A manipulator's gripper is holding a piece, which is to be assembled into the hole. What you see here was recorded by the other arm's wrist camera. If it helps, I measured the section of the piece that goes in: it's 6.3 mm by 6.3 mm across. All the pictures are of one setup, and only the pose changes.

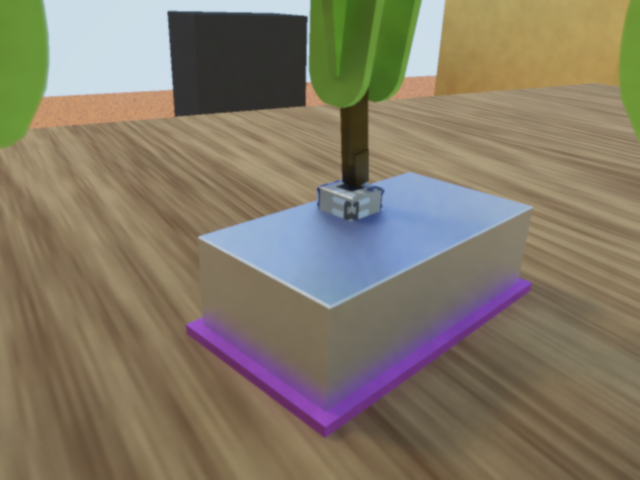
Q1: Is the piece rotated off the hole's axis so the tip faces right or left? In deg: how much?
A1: Right, 4°
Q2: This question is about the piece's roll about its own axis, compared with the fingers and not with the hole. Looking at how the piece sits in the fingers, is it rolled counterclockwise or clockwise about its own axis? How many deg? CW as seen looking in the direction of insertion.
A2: 0°

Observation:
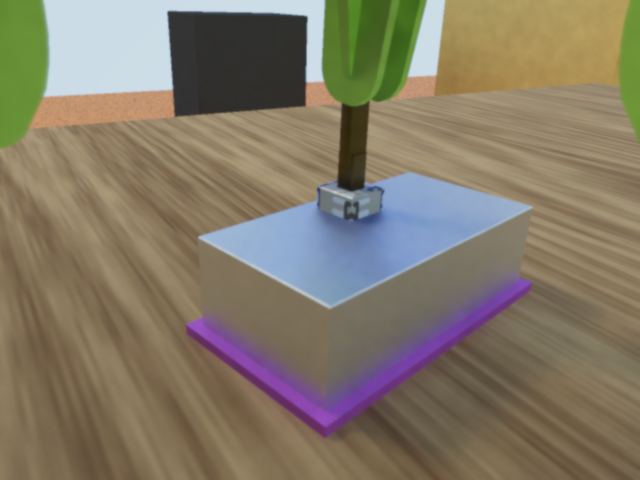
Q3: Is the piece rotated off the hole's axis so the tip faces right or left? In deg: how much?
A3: 0°
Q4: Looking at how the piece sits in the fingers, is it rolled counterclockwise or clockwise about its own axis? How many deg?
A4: 0°

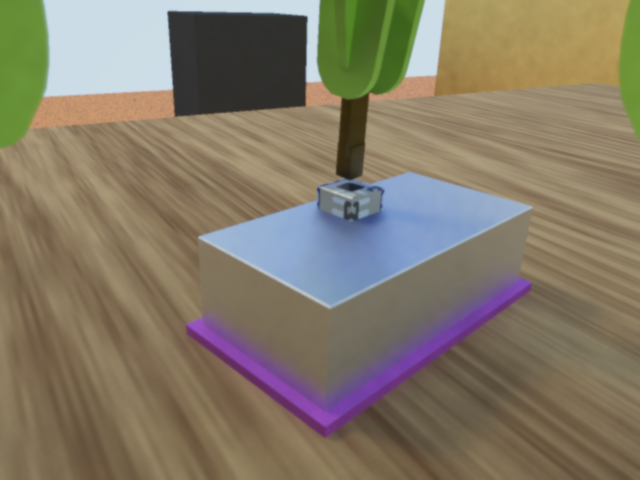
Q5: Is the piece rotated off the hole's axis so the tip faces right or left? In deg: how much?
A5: Left, 1°
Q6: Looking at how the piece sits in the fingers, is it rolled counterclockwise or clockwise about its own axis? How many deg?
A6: 0°

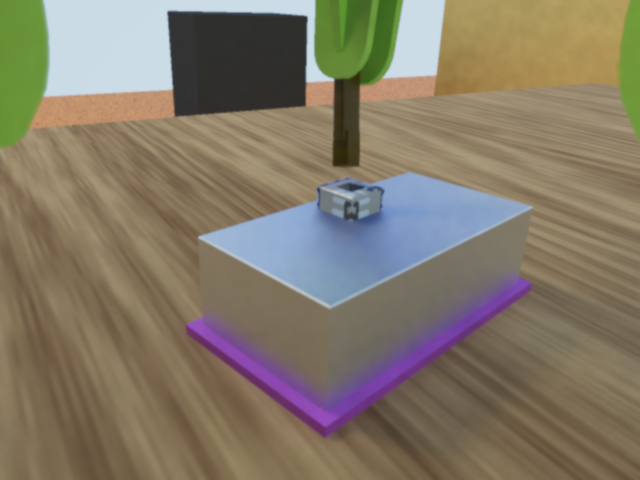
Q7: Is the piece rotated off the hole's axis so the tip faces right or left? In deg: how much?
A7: Right, 3°
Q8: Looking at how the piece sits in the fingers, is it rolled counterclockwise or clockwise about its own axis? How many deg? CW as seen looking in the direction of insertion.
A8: 0°

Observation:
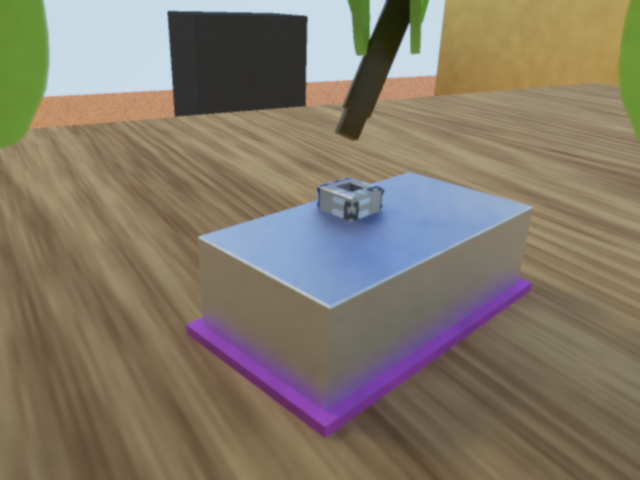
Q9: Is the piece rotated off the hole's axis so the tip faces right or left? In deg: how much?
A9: Left, 19°
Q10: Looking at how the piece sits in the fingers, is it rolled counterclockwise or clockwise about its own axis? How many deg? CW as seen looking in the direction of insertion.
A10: Counterclockwise, 26°

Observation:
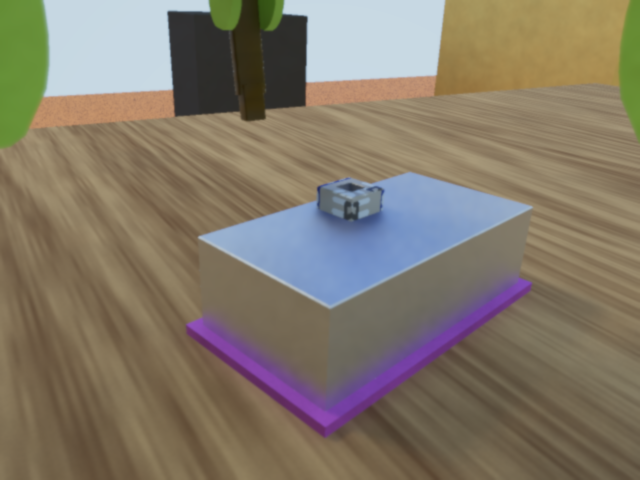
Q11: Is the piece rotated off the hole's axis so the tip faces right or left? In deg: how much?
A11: Right, 5°

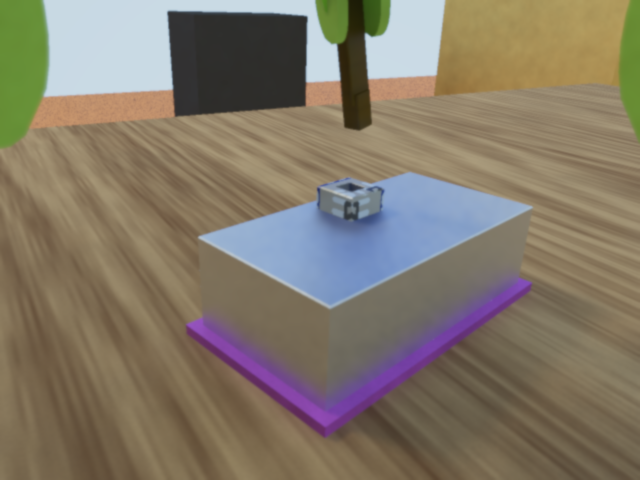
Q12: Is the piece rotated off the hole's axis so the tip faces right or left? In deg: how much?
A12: Right, 8°
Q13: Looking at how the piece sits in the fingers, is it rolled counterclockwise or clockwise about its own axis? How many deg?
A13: Counterclockwise, 31°

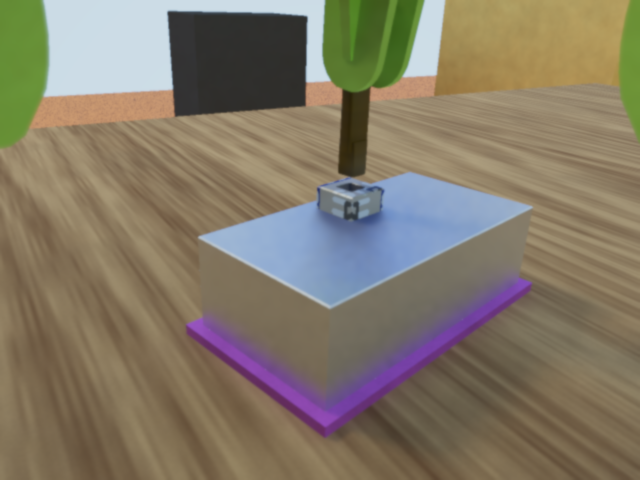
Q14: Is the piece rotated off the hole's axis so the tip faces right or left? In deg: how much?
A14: 0°
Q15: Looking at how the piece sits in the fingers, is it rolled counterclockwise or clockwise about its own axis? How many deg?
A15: 0°
